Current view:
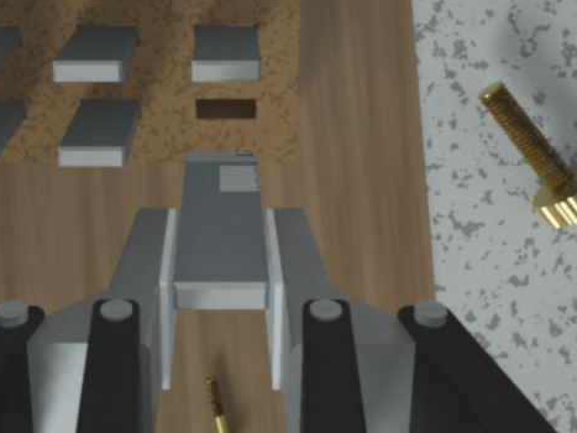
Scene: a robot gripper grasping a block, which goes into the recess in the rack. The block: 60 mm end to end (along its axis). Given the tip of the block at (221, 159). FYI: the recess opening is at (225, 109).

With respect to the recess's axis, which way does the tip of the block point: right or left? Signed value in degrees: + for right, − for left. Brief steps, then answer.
Tip at (221, 159)
50 mm back along its center line: (221, 267)
If it were straight, that would be at (221, 267)
The difference has a component of 0.0 px left
At about 5.31 px/mm, that's 0.0 / 5.31 = 0.0 mm
Its rear end leans asin(0.0 / 50) = 0° that way
Final answer: 0
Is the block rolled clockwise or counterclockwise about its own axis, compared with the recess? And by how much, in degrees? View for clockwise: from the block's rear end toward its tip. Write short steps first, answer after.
Across its tip, its midline runs from (190, 159) to (251, 159)
Matched to the recess, that would run from (190, 159) to (251, 159)
So it's rolled about 0°
Final answer: 0°
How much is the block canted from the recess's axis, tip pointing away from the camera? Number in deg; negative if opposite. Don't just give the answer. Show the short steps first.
If it were straight, the block would be seen about 24° from end-on
It's seen about 24° from end-on
Its rear end leans 24 - 24 = 0°
Final answer: 0
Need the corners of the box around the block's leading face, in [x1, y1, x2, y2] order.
[190, 152, 251, 166]
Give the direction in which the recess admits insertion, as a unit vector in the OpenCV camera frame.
[0.00, -0.27, 0.96]
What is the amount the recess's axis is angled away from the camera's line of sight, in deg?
20
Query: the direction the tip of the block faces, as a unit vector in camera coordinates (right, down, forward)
[0.00, -0.27, 0.96]
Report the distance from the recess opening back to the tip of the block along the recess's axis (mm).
38.6
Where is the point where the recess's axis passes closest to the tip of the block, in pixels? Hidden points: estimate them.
(226, 162)
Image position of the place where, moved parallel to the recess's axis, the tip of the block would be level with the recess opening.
(221, 106)
